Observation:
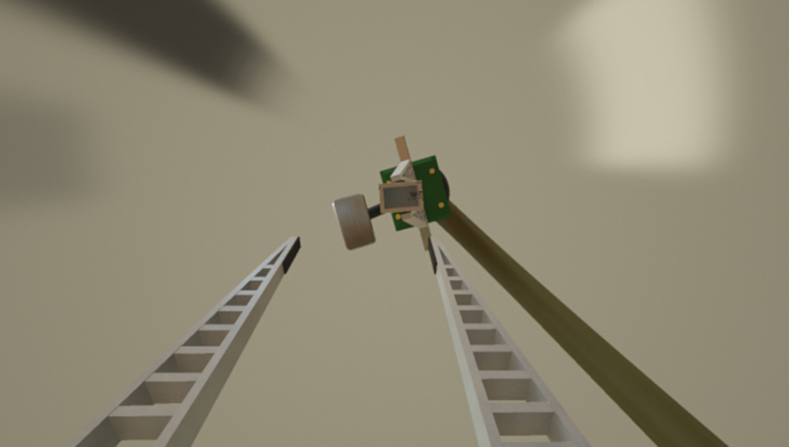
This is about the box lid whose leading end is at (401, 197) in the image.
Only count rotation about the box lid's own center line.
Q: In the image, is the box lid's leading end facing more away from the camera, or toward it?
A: toward
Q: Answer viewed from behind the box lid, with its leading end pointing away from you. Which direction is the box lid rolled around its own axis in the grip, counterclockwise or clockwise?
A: counterclockwise
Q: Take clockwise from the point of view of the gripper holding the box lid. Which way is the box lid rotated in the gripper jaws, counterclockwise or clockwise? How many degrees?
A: counterclockwise, 11°
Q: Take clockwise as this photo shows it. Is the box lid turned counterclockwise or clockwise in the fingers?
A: clockwise
